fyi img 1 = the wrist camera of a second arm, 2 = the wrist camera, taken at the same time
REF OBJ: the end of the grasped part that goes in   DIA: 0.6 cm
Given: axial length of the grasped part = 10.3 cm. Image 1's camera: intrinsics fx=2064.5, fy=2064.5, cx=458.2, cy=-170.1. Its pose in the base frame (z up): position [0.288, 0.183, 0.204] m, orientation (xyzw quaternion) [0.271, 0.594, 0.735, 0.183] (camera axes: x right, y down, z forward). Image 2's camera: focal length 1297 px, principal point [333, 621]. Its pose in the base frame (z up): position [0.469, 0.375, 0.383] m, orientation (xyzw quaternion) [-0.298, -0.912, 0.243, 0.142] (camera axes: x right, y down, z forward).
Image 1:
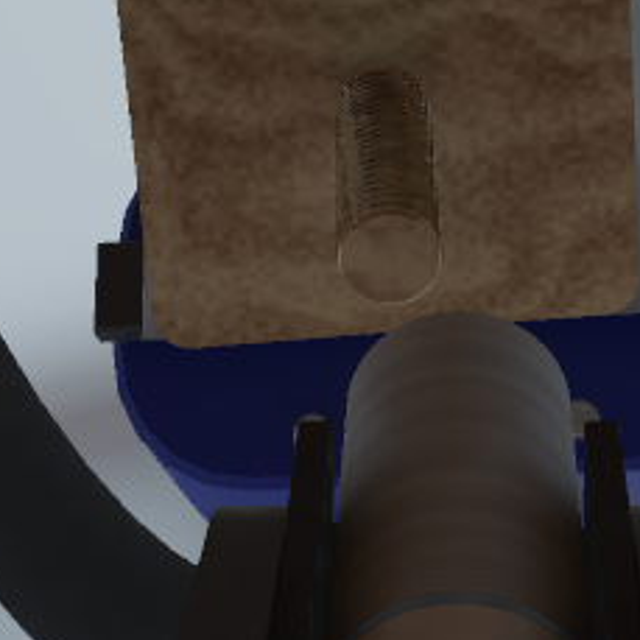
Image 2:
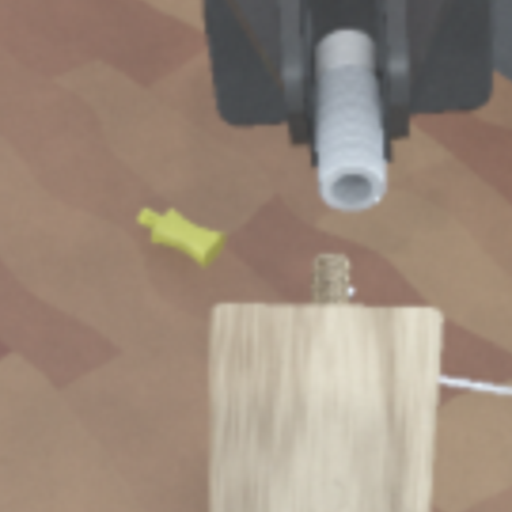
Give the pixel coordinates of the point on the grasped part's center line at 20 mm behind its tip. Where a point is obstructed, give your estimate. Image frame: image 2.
[327, 372]
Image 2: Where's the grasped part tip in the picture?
[331, 264]
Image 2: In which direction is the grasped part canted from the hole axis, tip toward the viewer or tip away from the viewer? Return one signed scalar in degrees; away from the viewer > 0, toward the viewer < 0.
0
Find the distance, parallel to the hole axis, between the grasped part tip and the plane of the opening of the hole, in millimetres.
15 mm
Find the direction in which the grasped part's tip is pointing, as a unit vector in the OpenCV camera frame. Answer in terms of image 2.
[0.03, -0.91, 0.40]
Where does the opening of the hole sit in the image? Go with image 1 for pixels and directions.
[458, 405]
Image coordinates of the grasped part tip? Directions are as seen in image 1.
[390, 259]
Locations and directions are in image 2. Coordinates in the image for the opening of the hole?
[352, 189]
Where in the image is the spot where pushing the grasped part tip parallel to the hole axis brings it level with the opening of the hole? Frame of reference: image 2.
[328, 189]
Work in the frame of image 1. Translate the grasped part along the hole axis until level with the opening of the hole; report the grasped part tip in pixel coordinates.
[380, 410]
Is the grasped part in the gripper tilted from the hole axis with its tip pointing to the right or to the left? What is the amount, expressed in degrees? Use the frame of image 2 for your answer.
right, 3°
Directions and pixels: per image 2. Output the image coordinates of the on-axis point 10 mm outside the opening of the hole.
[354, 238]
